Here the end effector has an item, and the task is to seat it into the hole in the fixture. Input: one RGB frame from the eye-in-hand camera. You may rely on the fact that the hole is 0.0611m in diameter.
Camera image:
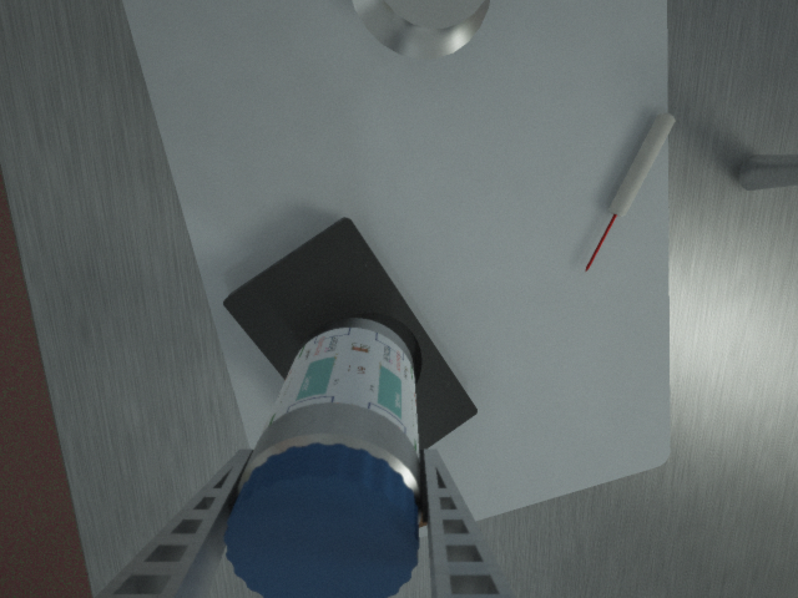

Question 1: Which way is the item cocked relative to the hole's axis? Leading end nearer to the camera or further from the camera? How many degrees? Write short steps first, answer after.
Leading end at (355, 369)
50 mm back along its center line: (342, 439)
If it were straight, that would be at (368, 420)
The difference has a component of 12.5 px further from the camera
At about 2.44 px/mm, that's 12.5 / 2.44 = 5.1 mm
Its rear end leans asin(5.1 / 50) = 6° that way, so its leading end points nearer to the camera
Answer: 6 deg nearer

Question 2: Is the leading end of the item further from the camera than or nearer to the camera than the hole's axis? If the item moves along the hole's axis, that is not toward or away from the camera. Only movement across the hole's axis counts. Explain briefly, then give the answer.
Leading end at (355, 369), hole at (368, 365)
Gap along the axis ≈ 30.9 mm
Pushed straight in, it lands at (349, 348)
Its miss has a component of 22.5 px nearer to the camera
Scale that way ≈ 1.7 px/mm
Offset = 22.5 / 1.7 = 13.2 mm
Answer: Nearer

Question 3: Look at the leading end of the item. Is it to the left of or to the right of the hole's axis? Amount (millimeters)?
7.1 mm left

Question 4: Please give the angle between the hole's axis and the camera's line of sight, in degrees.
22

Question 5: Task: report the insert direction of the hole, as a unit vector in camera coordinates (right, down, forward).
[-0.19, -0.21, 0.96]
